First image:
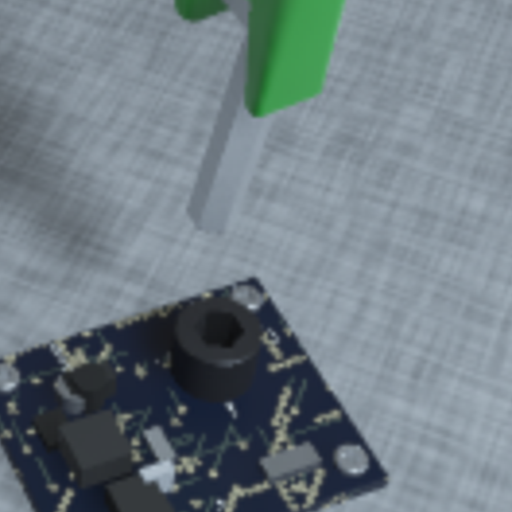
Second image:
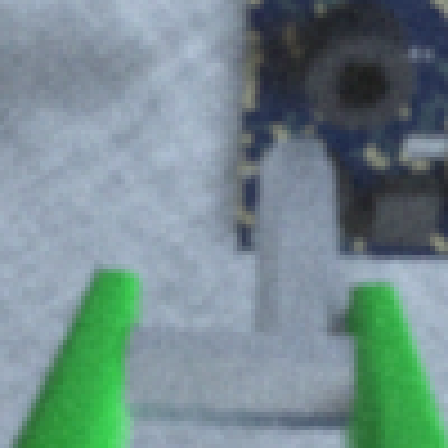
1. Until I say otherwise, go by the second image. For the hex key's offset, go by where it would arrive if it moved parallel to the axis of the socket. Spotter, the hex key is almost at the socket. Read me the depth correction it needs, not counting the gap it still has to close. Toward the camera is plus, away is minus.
-1.6 mm

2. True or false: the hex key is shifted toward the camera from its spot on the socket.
True

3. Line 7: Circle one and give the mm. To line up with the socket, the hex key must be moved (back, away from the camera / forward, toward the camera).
Back, away from the camera, 1.6 mm

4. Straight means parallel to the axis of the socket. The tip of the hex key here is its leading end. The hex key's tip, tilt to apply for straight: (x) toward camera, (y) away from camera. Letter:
x

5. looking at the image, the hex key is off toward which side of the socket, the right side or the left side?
the left side

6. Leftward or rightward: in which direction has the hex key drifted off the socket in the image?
Leftward
